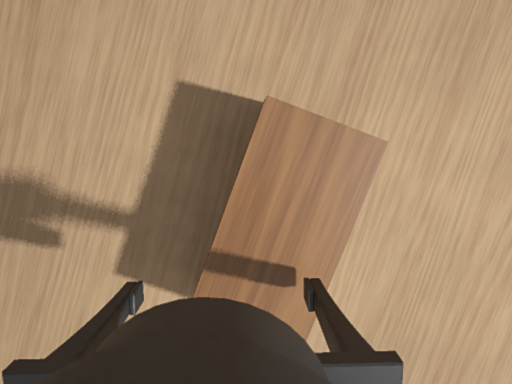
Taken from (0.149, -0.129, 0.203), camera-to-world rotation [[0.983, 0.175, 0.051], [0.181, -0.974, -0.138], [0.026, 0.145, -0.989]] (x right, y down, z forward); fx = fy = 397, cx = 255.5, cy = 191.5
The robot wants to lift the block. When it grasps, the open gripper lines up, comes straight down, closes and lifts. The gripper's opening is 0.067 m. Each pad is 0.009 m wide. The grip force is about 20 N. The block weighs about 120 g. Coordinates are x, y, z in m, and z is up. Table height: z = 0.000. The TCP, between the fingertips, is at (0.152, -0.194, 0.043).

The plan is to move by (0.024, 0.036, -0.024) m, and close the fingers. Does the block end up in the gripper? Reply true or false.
true
